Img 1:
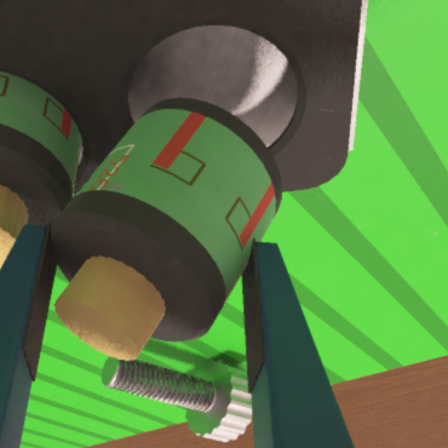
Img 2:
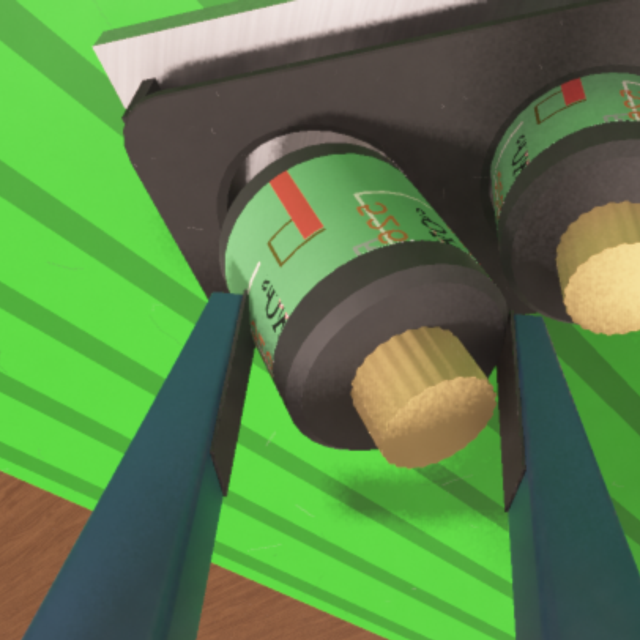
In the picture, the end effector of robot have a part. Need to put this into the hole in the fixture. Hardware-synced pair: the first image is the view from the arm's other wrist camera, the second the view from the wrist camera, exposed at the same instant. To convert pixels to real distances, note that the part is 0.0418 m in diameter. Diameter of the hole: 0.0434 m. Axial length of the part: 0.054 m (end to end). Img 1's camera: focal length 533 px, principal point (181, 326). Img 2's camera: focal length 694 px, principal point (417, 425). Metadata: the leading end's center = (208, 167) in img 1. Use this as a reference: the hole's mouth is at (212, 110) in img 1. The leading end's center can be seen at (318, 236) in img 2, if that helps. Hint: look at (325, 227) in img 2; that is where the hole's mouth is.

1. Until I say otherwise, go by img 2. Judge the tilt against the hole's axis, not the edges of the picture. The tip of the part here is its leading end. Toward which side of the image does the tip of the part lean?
Left
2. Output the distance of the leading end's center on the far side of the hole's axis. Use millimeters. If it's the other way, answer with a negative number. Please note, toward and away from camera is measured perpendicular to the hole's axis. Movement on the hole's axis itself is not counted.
-6.8
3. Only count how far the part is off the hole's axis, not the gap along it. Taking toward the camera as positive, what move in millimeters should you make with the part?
-6.8 mm
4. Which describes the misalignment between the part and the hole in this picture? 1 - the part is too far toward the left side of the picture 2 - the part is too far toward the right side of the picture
1
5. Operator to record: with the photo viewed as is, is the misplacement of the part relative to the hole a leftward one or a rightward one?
Leftward
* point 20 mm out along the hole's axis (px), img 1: (212, 167)
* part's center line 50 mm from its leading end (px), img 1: (105, 316)
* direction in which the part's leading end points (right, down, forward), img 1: [0.47, -0.77, 0.43]
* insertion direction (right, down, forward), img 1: [0.02, -0.88, 0.47]
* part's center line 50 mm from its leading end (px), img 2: (428, 407)
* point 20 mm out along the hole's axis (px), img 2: (316, 285)
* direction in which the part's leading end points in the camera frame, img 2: [-0.44, -0.71, 0.55]
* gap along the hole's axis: 13.1 mm
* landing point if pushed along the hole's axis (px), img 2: (324, 199)
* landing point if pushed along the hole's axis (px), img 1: (208, 131)
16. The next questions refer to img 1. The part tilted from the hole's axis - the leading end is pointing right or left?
right
